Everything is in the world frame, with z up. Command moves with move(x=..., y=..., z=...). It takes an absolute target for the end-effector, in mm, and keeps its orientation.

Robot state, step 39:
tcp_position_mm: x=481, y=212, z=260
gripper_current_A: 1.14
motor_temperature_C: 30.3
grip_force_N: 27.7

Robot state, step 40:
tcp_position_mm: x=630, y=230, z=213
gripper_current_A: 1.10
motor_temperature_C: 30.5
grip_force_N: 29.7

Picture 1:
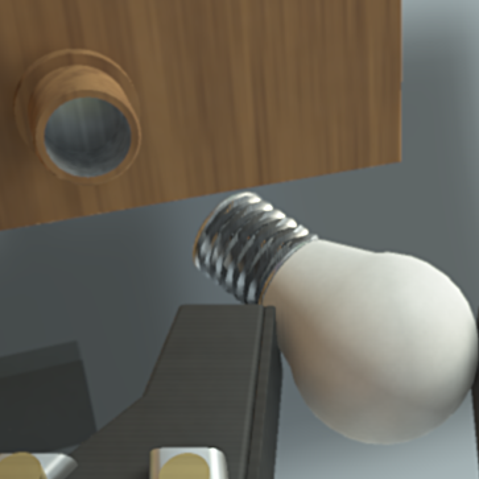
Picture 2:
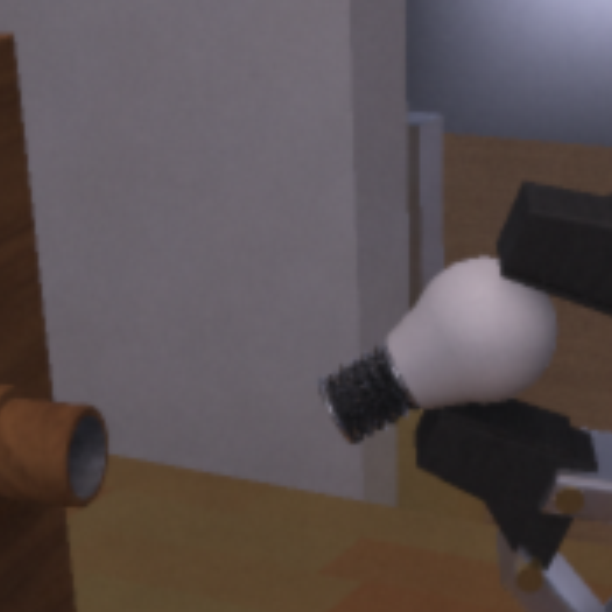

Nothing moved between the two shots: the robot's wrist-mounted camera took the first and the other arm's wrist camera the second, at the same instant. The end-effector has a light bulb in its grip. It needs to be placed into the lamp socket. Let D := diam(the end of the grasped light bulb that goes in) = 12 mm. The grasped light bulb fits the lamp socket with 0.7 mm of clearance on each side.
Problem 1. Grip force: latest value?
29.7 N
